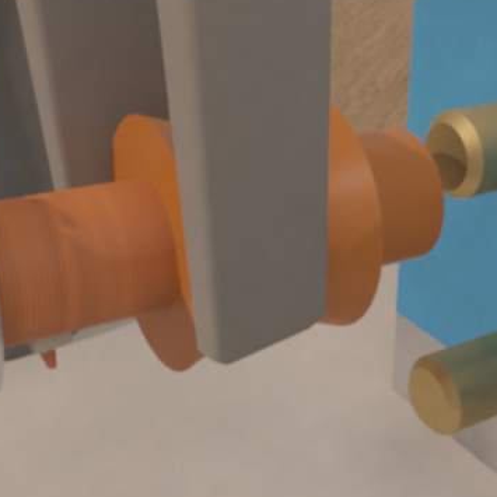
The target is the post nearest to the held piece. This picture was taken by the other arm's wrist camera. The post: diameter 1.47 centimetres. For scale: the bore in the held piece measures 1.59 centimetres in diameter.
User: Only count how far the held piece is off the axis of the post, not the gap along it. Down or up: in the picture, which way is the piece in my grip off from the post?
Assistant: down

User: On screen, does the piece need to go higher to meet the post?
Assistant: Yes

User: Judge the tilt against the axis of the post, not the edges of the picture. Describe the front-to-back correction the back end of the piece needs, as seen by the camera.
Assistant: Leaning toward the camera

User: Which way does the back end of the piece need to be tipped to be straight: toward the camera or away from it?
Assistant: The back end needs to be tipped toward the camera.

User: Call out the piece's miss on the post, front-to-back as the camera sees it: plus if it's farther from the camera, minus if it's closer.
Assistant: +2 mm
